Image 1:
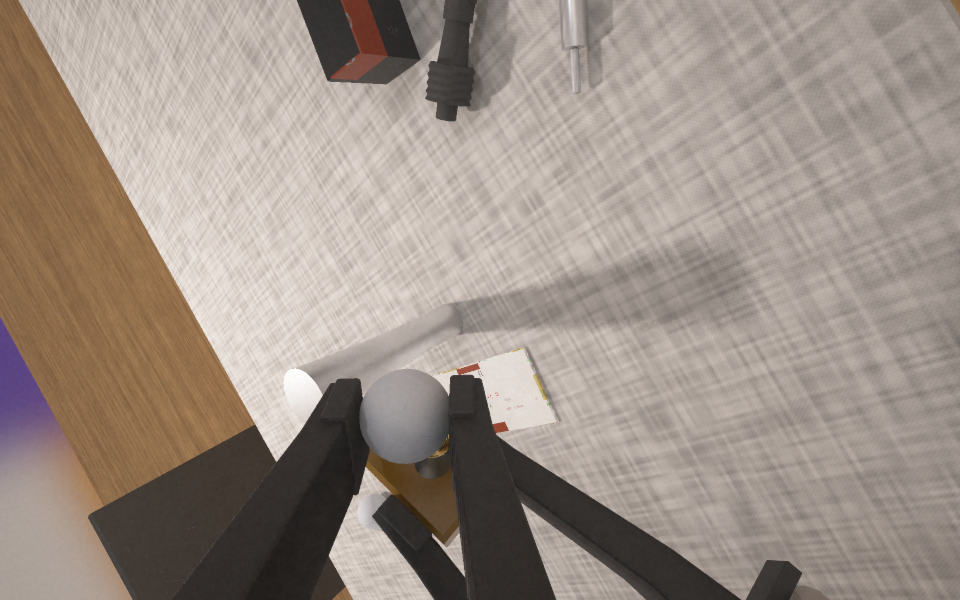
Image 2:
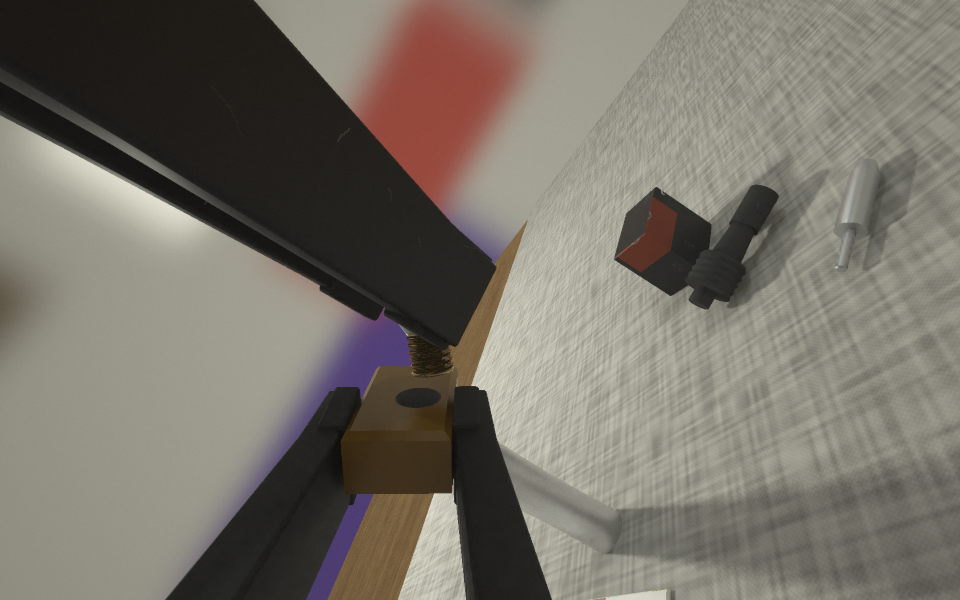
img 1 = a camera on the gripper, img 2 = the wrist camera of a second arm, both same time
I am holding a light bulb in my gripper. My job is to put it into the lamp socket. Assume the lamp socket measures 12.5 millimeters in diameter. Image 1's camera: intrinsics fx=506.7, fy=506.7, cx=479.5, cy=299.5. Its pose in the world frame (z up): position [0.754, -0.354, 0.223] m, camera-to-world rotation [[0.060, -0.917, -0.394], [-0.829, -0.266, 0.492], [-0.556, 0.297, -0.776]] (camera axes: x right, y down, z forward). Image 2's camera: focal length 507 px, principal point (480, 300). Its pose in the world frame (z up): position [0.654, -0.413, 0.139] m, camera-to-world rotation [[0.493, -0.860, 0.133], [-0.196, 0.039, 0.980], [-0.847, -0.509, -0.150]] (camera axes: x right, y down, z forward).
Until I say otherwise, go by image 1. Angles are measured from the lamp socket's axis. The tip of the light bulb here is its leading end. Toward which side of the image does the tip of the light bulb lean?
Right
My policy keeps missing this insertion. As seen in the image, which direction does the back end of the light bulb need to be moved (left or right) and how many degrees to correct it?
Right, 11 degrees
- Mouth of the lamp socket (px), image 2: (418, 397)
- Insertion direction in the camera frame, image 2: [0.00, 0.97, 0.25]
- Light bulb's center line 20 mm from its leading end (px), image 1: (414, 422)
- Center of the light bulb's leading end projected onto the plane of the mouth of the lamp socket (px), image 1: (436, 445)
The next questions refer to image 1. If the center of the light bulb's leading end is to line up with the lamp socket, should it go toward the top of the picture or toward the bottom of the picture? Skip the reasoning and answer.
Down
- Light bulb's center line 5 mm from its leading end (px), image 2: (430, 354)
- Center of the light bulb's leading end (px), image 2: (433, 371)
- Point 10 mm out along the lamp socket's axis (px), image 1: (430, 451)
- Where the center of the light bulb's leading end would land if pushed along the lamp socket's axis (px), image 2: (433, 393)
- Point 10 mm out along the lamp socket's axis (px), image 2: (417, 362)
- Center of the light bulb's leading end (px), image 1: (434, 440)
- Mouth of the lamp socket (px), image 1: (433, 459)
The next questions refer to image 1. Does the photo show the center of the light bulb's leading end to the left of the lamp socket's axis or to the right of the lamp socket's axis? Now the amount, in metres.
0.0009 m right
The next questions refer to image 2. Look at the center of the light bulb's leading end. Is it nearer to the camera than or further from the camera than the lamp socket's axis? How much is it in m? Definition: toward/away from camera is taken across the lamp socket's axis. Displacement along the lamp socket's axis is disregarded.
0.0019 m further
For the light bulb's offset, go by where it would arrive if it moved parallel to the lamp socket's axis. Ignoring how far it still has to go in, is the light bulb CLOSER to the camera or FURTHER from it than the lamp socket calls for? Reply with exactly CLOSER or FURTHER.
FURTHER
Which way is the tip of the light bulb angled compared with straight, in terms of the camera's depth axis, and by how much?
Toward the camera, 9°
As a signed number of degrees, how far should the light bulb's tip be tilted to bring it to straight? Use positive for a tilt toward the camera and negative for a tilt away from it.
-9°
